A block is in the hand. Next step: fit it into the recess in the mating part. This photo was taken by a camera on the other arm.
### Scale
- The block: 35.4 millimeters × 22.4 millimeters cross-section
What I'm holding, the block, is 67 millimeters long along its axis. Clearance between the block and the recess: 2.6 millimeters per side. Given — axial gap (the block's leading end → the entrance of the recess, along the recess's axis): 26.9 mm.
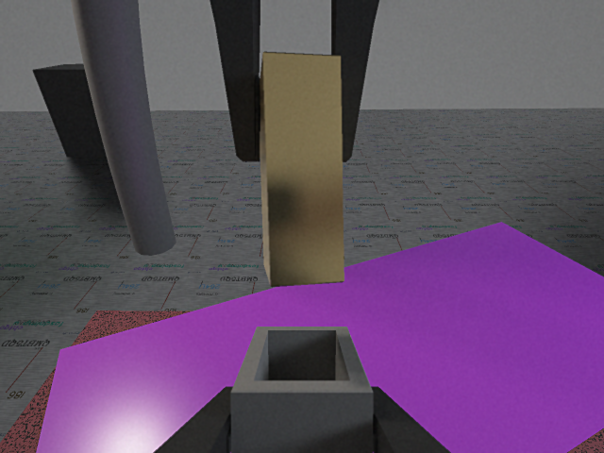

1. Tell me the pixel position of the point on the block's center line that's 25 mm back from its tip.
(296, 201)
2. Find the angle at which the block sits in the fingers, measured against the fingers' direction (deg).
3
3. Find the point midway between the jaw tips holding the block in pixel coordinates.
(294, 161)
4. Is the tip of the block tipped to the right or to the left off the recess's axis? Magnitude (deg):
1 degree right
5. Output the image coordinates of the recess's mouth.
(301, 351)
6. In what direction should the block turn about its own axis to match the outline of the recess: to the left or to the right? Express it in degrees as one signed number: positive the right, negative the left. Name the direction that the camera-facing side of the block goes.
-10
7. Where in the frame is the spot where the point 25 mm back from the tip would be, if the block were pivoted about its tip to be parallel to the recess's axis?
(298, 201)
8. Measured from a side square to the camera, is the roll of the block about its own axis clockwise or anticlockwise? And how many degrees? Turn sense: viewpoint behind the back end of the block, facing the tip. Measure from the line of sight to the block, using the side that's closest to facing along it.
9 degrees anticlockwise
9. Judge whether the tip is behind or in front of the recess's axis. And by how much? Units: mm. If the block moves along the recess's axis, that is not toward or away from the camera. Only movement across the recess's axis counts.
2.0 mm behind
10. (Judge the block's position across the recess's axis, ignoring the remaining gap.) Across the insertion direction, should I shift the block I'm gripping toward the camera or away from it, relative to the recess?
I should shift it toward the camera.
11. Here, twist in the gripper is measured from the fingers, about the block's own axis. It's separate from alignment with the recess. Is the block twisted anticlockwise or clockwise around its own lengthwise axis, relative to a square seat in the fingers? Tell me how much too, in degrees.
10 degrees anticlockwise
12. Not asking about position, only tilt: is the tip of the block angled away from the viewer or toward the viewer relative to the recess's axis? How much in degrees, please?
1 degree away
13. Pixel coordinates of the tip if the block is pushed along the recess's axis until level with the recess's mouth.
(298, 348)
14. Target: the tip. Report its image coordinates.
(298, 273)
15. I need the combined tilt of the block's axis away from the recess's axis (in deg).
2
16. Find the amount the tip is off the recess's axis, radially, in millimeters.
2.3
